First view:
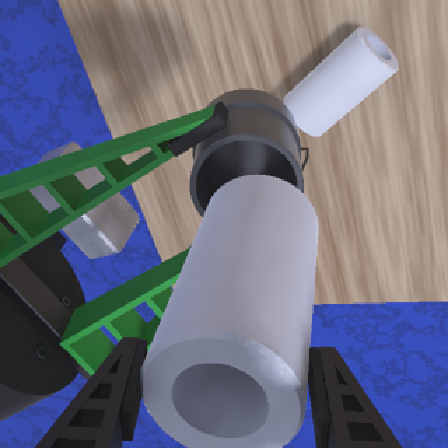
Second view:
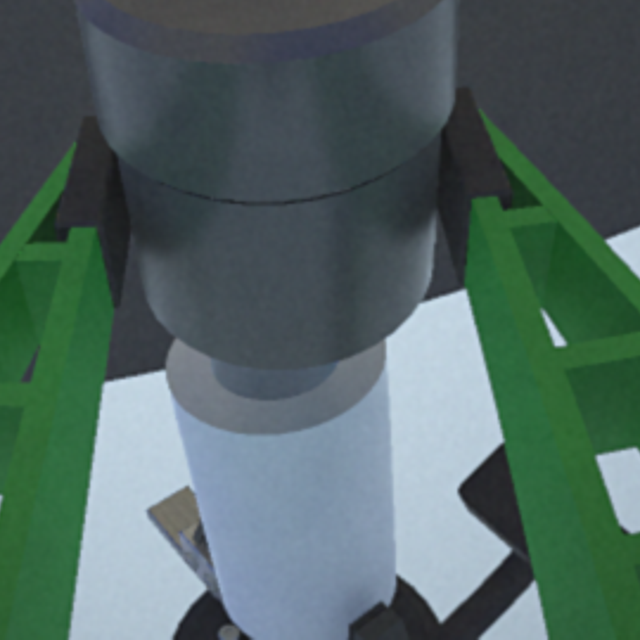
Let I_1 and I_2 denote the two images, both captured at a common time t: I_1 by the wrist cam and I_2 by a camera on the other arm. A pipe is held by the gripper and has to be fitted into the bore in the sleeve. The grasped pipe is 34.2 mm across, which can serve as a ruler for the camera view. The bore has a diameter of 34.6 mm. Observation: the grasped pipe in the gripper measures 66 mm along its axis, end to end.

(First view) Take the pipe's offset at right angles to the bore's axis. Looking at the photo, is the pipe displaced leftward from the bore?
No
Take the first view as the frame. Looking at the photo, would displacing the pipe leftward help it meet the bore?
Yes
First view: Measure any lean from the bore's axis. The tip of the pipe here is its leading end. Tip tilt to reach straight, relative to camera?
1.7° away from the camera.
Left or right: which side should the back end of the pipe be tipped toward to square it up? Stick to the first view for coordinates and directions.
Right
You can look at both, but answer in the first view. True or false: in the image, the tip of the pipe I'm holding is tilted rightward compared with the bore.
True
